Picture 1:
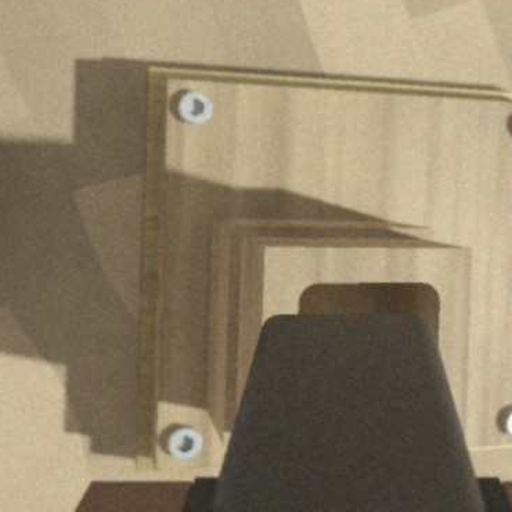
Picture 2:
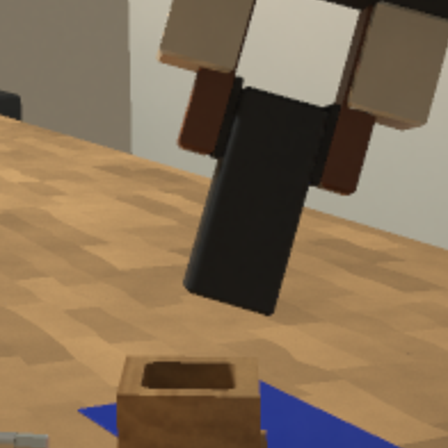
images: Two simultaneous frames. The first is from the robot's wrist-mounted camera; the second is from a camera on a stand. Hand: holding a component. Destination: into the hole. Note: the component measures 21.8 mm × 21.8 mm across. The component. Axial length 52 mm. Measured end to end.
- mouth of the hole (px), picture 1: (369, 357)
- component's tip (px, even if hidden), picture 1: (347, 392)
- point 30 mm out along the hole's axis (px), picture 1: (449, 410)
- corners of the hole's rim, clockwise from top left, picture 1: (298, 282), (440, 282), (435, 427), (293, 436)
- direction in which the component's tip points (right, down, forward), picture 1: [0.00, -0.19, 0.98]
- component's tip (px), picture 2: (225, 301)
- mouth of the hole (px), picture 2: (189, 375)
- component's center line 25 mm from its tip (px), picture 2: (253, 204)
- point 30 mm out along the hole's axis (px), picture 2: (187, 256)
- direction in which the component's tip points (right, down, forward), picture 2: [-0.28, 0.96, -0.07]
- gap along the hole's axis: 18.6 mm
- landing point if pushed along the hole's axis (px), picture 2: (227, 375)
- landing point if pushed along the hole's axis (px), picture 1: (310, 360)
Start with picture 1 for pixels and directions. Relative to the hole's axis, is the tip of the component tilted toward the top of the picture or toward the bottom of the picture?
up
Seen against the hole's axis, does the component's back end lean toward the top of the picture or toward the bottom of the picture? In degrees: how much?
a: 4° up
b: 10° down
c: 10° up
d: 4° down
b
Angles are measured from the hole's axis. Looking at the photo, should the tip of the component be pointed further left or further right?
It should be pointed further left.
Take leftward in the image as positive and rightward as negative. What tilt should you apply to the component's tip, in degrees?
17°
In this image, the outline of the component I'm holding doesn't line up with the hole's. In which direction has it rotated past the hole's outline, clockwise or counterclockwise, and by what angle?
Counterclockwise, 3°.
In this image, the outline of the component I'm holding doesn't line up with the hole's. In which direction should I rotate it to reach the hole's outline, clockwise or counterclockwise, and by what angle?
Clockwise, 3°.
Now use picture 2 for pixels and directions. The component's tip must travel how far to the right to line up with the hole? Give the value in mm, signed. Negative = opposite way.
-9.3
